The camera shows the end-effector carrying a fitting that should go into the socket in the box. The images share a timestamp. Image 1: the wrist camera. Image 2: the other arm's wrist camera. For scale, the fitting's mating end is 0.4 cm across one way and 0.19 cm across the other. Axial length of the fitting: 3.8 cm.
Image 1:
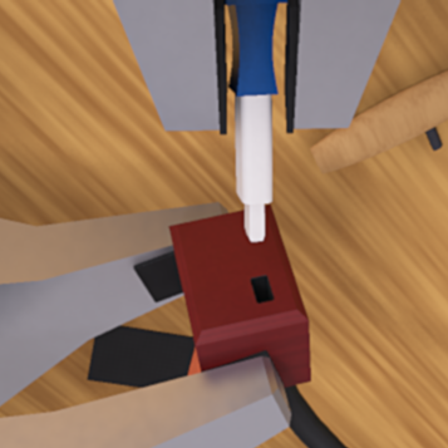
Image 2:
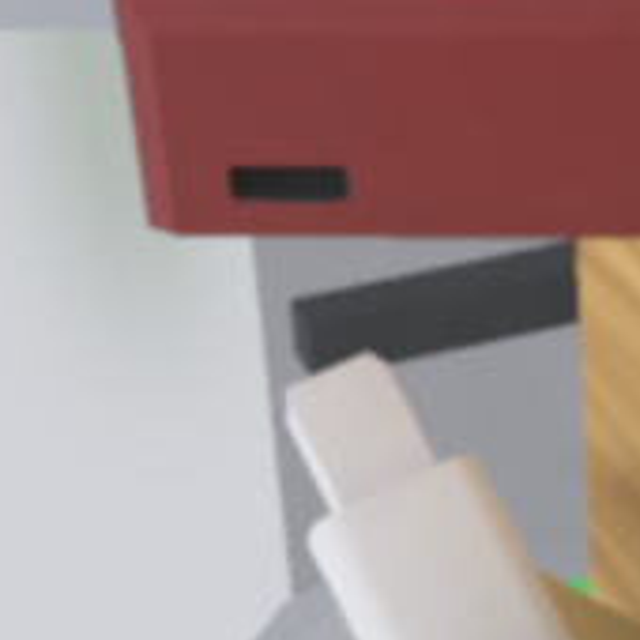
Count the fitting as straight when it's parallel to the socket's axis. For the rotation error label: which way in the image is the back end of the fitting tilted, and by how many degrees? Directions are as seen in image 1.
Right, 5°

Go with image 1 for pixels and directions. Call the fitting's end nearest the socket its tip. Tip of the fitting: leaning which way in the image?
Left

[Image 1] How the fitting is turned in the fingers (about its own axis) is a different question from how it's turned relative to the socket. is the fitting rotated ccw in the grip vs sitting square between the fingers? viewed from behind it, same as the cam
yes

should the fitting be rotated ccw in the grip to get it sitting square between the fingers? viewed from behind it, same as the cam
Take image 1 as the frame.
no

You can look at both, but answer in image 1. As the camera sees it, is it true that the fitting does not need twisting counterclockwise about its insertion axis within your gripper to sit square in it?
Yes

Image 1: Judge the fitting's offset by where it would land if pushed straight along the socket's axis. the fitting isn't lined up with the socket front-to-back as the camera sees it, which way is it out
back, away from the camera

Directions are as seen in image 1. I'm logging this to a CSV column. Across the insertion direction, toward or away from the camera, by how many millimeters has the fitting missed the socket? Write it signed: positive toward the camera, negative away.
-2

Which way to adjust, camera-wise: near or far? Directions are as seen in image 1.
Near.

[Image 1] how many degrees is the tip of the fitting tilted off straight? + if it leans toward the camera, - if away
+28°

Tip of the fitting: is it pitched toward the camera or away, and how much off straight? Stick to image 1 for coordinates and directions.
Toward, 28°
